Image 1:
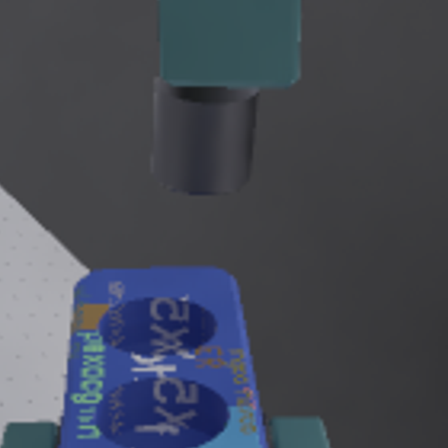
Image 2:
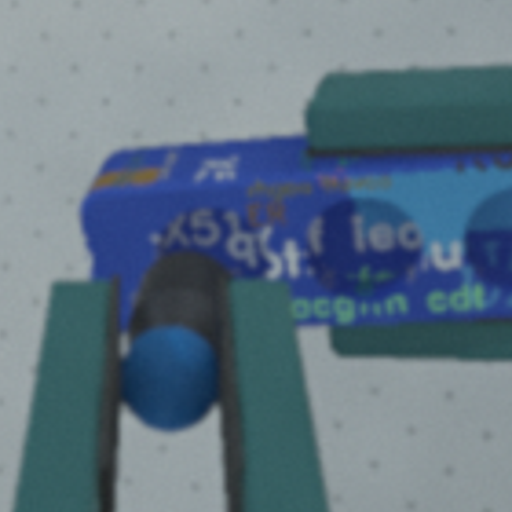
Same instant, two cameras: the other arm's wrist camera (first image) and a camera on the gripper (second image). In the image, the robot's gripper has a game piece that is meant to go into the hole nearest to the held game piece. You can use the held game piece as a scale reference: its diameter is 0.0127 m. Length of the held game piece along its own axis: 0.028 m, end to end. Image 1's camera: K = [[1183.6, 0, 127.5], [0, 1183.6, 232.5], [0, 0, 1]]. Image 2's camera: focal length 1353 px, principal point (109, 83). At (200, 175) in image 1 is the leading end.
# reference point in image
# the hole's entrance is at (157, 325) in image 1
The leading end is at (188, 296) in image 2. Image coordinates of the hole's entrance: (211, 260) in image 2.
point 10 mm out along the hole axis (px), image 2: (202, 293)

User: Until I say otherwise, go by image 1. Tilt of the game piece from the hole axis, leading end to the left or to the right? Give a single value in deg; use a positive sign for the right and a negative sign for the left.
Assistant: -4

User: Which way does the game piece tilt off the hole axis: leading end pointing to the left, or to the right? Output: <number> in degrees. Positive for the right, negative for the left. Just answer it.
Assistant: -4

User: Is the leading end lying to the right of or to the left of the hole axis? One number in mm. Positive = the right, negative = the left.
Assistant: 6

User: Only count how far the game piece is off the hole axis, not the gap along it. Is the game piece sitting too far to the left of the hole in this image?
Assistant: No
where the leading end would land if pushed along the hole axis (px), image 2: (212, 222)
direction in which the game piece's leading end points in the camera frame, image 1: [-0.04, 0.88, 0.48]
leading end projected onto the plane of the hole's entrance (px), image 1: (200, 327)
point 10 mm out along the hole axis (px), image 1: (156, 259)
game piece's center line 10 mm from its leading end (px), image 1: (205, 101)
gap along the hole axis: 22 mm
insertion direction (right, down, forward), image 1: [0.03, 0.91, 0.42]
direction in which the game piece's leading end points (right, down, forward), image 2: [0.15, -0.25, 0.96]

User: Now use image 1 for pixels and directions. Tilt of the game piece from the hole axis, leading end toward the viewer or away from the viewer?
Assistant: away

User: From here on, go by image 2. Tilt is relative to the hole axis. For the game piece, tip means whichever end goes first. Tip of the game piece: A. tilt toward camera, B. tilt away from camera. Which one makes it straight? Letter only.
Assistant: A

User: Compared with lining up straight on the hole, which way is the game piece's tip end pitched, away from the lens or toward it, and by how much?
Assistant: Away from the lens, 5°
